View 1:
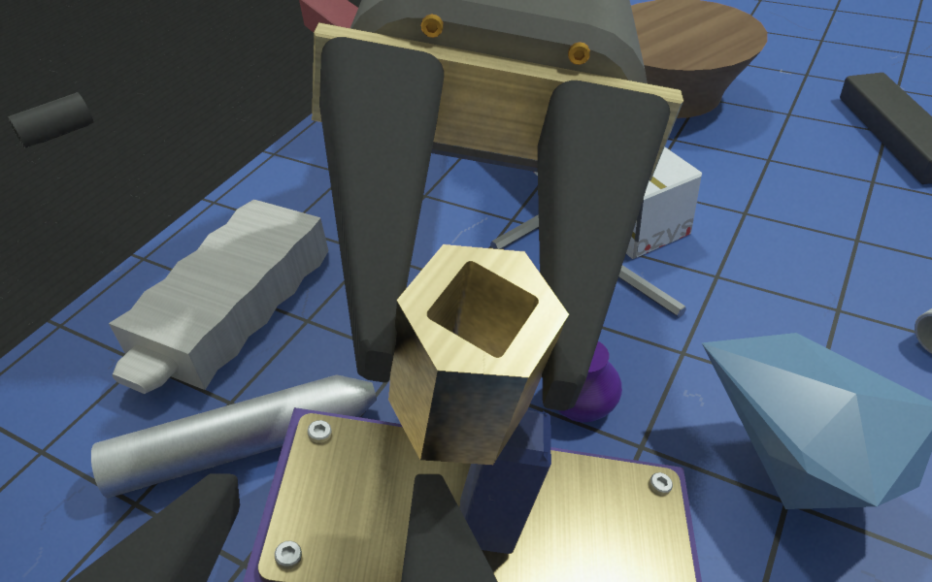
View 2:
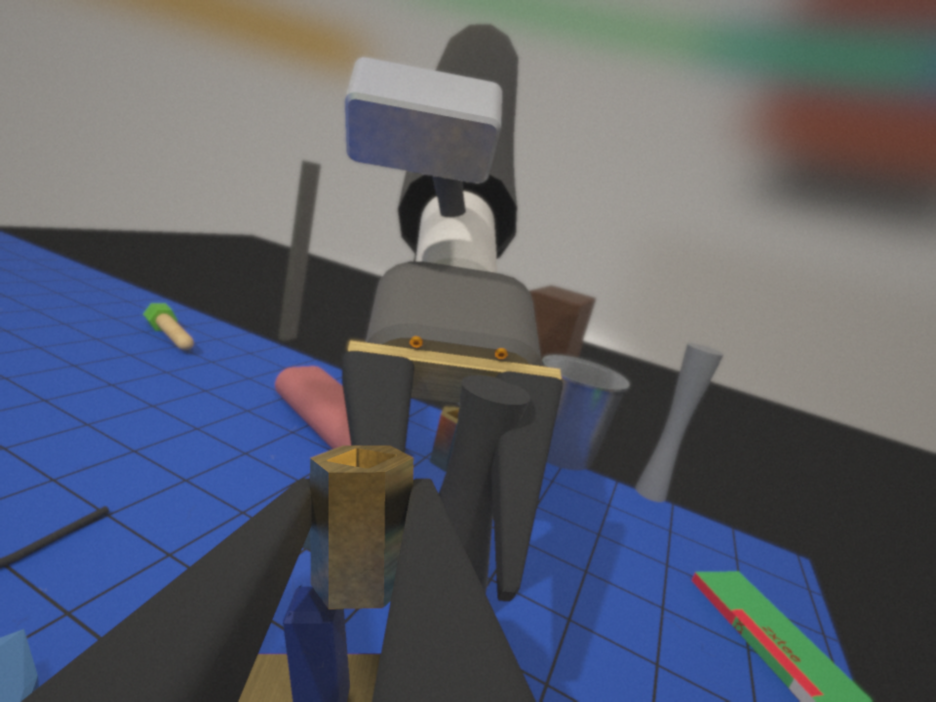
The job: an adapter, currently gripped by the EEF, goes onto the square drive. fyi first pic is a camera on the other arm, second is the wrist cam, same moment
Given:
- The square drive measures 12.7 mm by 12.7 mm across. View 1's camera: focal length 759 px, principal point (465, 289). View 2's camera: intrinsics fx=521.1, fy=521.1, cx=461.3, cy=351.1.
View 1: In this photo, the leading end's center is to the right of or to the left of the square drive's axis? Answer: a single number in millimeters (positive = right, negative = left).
-13

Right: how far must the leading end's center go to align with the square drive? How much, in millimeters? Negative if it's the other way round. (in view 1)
13

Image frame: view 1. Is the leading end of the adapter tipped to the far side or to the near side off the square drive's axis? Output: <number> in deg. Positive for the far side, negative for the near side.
12

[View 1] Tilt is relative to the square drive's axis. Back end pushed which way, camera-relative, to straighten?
Away from the camera.

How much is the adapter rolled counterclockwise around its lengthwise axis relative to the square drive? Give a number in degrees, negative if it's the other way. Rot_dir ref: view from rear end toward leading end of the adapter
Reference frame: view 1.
-26

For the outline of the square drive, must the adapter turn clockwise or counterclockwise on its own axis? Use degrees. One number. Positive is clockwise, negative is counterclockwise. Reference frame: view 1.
-26

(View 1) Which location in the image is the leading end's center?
(458, 405)

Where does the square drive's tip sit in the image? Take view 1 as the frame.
(521, 428)

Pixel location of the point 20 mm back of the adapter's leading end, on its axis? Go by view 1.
(472, 352)

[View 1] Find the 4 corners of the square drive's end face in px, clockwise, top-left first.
(495, 403), (547, 411), (548, 456), (492, 447)

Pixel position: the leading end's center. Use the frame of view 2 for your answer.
(361, 584)

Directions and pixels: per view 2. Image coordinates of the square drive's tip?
(313, 598)

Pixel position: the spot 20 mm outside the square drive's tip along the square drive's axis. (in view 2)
(306, 532)

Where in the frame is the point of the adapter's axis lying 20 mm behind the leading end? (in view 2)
(361, 509)

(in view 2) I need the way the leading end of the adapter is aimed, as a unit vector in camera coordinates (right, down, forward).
[-0.02, 1.00, 0.09]

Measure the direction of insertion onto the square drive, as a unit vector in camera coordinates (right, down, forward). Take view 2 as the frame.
[0.00, 0.96, 0.29]

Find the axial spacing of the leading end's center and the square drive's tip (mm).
4

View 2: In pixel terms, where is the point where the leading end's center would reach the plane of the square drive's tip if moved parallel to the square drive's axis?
(362, 597)

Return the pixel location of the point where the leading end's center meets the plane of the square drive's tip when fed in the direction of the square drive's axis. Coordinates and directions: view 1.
(454, 419)
